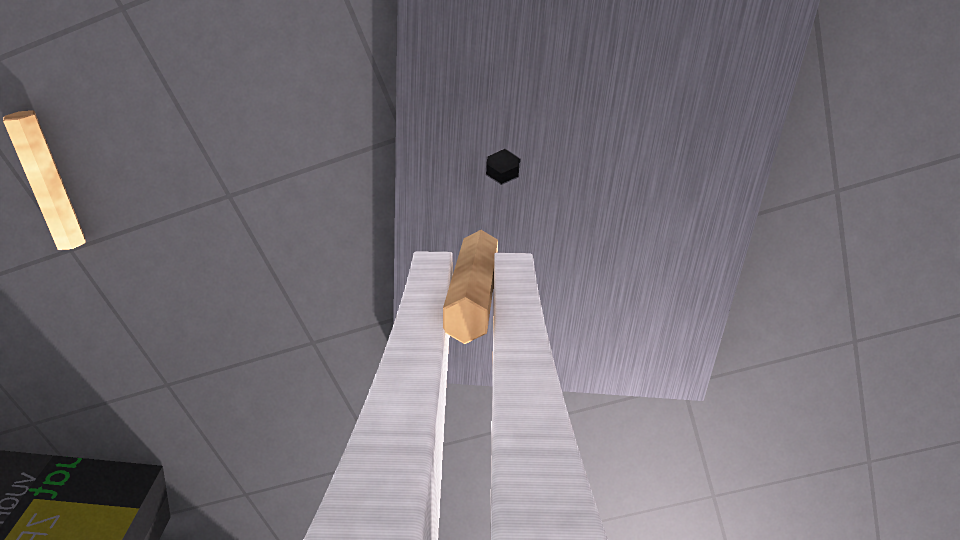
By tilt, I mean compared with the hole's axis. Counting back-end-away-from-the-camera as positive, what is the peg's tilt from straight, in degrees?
-10 degrees

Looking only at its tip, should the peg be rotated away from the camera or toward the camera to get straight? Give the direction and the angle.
Toward the camera, 10°

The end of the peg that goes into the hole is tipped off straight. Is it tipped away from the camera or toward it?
away

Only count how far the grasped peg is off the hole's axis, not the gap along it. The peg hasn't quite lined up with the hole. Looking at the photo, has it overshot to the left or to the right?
It has overshot to the left.

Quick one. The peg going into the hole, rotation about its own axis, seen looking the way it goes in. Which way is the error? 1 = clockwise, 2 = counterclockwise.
2

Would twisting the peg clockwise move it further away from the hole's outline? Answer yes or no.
No

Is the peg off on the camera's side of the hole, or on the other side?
the other side

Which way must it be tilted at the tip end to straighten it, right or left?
left

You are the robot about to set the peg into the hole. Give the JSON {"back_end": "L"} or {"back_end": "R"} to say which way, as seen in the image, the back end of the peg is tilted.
{"back_end": "L"}

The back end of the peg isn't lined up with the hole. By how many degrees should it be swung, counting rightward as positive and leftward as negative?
+3°
